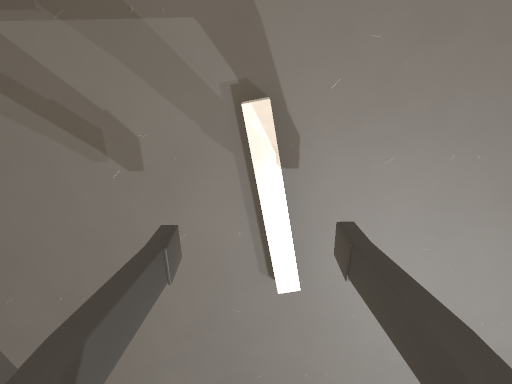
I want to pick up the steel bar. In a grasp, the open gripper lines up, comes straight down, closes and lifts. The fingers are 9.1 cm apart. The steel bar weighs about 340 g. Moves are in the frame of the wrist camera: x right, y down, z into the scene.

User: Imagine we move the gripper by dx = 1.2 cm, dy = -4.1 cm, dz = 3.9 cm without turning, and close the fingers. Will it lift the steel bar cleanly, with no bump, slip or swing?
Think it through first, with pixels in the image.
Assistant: Open fingertips: (210, 175) and (337, 172)
Their height above the table: 0.8 cm
Way in: clear.
The fingers overlap it by 0.8 cm from their tips.
Width at the pads: 2.1 cm
Once gripped, the pads press on it head-on.
Weight: about 340 g
Center of mass: (273, 204), 2.4 cm horizontally from the middle of where it's gripped
The pads can hold that.
Answer: Yes.
